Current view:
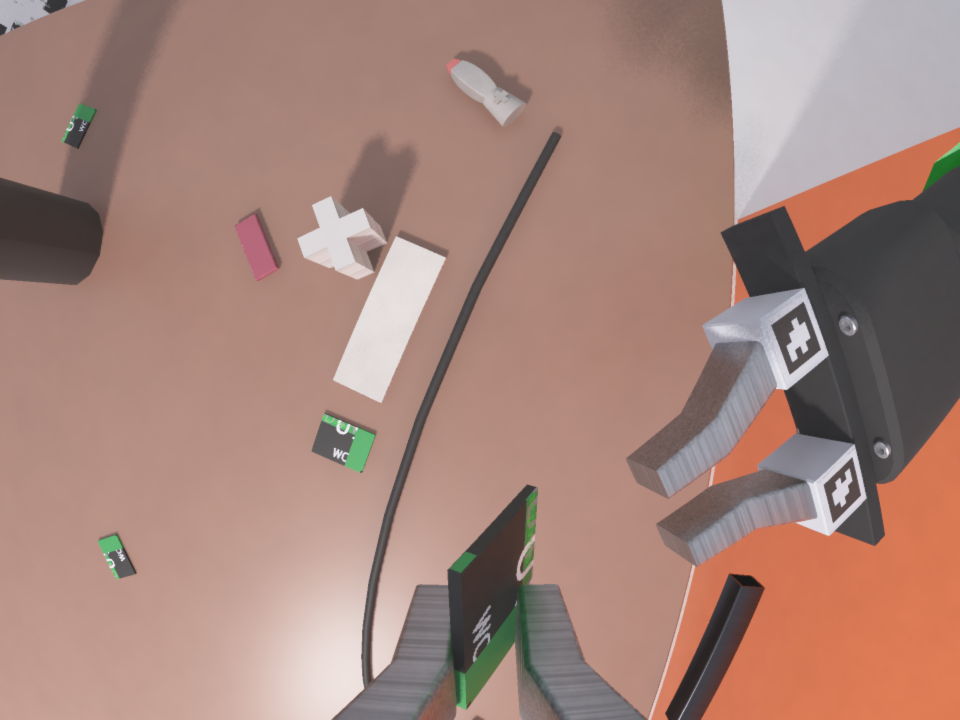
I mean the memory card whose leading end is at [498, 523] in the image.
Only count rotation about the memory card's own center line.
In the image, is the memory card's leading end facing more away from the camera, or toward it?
Toward
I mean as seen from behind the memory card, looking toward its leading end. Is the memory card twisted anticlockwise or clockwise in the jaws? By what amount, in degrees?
29° anticlockwise
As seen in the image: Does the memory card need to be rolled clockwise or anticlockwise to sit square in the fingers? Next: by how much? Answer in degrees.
29° anticlockwise
